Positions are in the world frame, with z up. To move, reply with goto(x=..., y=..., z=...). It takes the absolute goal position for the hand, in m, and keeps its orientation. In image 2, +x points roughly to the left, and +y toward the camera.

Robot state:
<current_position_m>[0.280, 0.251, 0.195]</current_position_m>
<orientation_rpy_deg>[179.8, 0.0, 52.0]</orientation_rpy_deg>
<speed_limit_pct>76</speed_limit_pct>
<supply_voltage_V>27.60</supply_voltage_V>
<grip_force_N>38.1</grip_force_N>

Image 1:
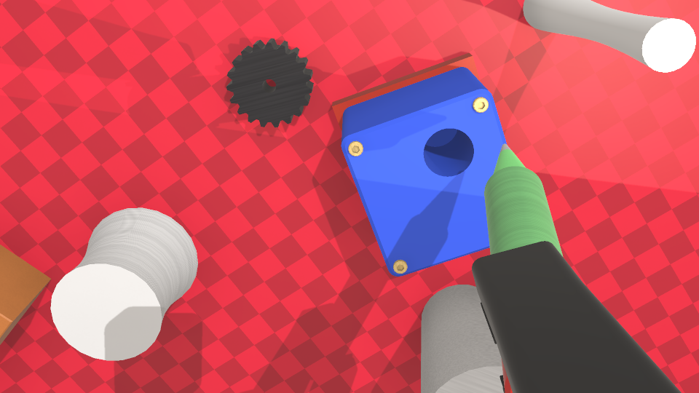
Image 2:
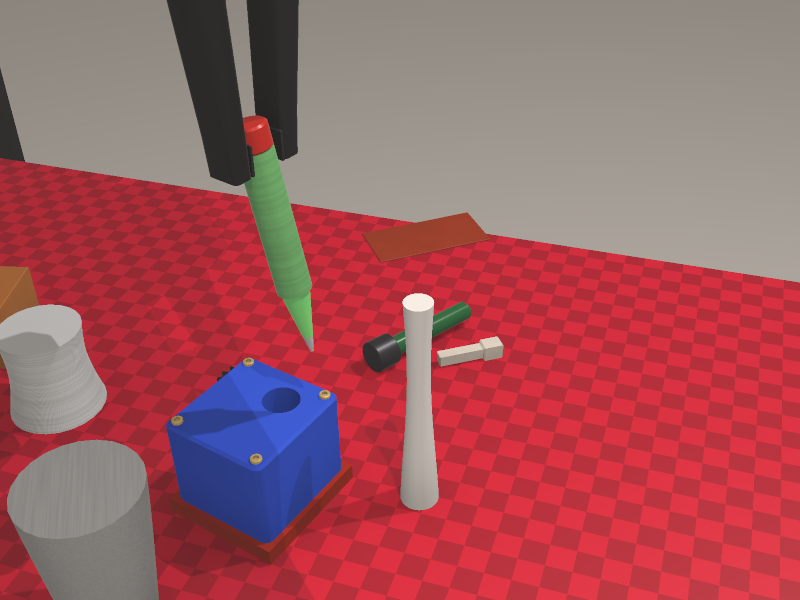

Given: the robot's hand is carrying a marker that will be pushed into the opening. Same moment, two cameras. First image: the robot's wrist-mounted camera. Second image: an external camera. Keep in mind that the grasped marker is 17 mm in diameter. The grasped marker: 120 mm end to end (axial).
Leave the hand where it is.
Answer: goto(x=0.280, y=0.251, z=0.195)
